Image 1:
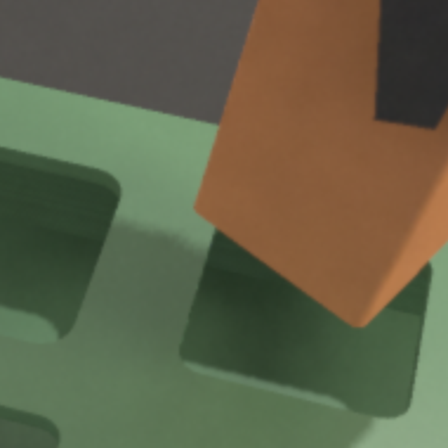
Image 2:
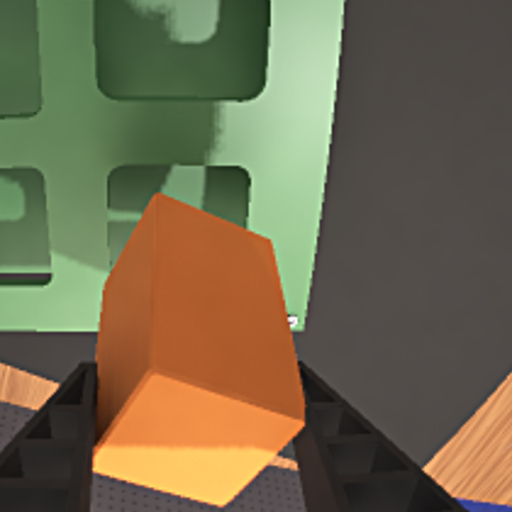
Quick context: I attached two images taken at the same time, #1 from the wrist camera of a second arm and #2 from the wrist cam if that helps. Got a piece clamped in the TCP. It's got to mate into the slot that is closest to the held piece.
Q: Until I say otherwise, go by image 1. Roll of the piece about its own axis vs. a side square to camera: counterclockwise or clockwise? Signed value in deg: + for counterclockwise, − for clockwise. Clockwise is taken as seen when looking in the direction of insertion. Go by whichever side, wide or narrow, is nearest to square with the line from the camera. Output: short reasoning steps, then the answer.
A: Across its tip, its midline runs from (253, 162) to (411, 272)
Square to the camera, that would run from (240, 178) to (423, 255)
So it's rolled about 17° clockwise
Answer: -17
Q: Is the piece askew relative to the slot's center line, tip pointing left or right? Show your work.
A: Tip at (330, 216)
20 mm back along its center line: (365, 141)
If it were straight, that would be at (355, 137)
The difference has a component of 10.5 px right
At about 5.52 px/mm, that's 10.5 / 5.52 = 1.9 mm
Its tail end leans asin(1.9 / 20) = 5° that way, so its tip points left
Answer: Left
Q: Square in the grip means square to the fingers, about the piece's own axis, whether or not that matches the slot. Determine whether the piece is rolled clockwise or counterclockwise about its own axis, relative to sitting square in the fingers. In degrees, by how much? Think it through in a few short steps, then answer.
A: Across its tip, its midline runs from (253, 162) to (411, 272)
Square in the fingers, that would run from (236, 187) to (425, 245)
So it's rolled about 25° clockwise
Answer: 25 degrees clockwise
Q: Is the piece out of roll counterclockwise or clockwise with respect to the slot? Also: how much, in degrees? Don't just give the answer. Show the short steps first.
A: Across its tip, its midline runs from (253, 162) to (411, 272)
Matched to the slot, that would run from (236, 187) to (425, 245)
So it's rolled about 25° clockwise
Answer: 25 degrees clockwise
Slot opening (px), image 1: (308, 308)
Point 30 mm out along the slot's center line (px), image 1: (341, 205)
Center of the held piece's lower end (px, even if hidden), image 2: (186, 263)
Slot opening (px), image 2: (178, 229)
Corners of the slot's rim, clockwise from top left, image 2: (106, 165), (252, 165), (241, 287), (110, 287)
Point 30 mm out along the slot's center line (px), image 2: (182, 275)
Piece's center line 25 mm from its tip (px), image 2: (188, 316)
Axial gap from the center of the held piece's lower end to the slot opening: 25.3 mm
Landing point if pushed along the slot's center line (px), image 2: (182, 225)
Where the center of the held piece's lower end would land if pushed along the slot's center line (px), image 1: (303, 302)
